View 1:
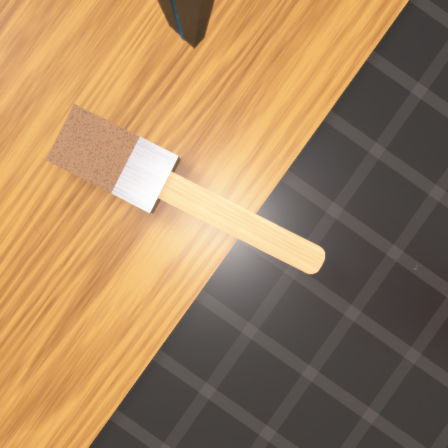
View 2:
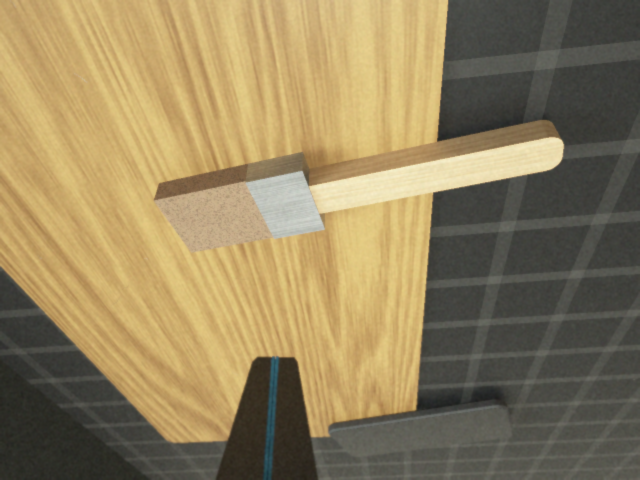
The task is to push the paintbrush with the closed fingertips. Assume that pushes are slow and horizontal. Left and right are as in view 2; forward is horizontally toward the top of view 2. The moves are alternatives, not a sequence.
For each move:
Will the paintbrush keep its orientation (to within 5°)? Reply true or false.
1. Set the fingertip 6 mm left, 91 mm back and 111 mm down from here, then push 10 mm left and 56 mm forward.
false
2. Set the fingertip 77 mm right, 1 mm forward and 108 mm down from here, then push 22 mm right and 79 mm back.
false
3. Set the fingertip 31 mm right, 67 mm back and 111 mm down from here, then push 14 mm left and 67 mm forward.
false
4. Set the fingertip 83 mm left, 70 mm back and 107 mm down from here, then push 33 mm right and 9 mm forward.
true
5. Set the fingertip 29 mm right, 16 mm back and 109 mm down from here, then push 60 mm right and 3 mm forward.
true
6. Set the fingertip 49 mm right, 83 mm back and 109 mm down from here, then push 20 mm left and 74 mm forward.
false
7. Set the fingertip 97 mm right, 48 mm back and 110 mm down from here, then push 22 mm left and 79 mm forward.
false
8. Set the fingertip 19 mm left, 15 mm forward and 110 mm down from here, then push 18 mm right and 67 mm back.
false
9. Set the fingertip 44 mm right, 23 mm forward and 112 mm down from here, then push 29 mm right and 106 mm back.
false
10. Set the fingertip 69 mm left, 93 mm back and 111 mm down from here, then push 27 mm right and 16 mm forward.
true
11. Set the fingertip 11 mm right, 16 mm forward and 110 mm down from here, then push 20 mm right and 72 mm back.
false
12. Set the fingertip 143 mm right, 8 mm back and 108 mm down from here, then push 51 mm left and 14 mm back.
true
